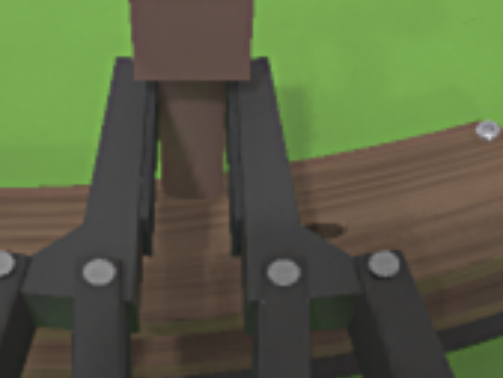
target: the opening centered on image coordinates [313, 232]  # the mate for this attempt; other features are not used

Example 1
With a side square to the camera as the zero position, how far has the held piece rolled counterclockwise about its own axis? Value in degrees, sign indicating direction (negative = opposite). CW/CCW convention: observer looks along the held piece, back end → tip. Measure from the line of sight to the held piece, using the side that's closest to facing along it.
-0.3
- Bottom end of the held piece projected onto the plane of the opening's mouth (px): (197, 211)
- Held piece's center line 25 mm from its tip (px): (192, 126)
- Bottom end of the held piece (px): (192, 190)

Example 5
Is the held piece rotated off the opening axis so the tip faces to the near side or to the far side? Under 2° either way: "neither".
Far side
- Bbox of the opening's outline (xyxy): [281, 220, 344, 244]
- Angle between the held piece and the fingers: 90.0°

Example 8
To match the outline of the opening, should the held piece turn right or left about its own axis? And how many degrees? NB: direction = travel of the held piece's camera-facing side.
3.8° right

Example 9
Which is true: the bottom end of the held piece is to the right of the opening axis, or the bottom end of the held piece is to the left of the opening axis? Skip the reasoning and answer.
Left
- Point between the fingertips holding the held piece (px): (192, 81)

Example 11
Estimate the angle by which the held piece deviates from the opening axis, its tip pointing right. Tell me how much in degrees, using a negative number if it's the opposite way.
-6.7

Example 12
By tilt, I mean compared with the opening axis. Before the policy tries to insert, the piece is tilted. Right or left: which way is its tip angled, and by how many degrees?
Left, 6.7 degrees
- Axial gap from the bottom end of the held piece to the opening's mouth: 9 mm

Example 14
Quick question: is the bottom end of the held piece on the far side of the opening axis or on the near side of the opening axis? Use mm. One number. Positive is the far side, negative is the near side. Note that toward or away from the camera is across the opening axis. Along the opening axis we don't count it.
11

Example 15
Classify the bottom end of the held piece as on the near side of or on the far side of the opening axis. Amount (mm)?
11 mm to the far side
